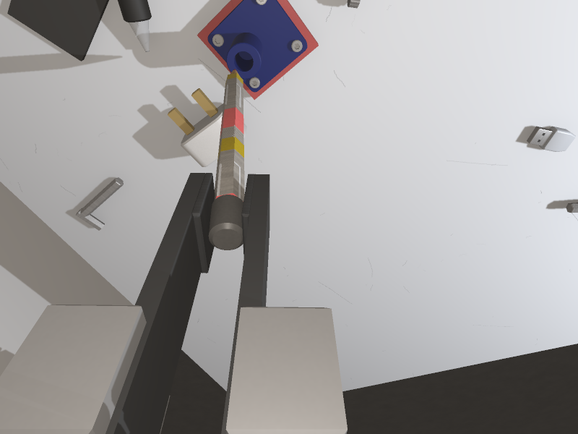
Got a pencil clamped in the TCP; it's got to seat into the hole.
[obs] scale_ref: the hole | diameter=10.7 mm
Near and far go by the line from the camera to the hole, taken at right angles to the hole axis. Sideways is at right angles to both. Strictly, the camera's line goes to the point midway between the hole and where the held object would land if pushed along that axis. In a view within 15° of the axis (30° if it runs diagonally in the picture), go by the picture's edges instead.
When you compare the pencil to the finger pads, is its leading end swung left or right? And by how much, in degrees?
Left, 5°
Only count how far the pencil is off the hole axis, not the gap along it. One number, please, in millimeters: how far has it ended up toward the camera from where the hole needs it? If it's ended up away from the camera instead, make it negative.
-3.8 mm
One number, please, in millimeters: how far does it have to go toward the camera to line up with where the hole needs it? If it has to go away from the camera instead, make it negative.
+3.8 mm
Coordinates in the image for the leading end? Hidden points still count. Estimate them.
(234,69)
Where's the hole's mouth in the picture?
(243,61)
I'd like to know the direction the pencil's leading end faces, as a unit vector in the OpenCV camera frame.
[-0.10, -0.62, 0.78]
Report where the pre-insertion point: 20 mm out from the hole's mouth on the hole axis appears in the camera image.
(240,72)
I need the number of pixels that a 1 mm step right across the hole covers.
1.9
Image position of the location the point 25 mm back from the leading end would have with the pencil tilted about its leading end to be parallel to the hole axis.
(229,85)
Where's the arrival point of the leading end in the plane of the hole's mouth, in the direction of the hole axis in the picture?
(236,66)
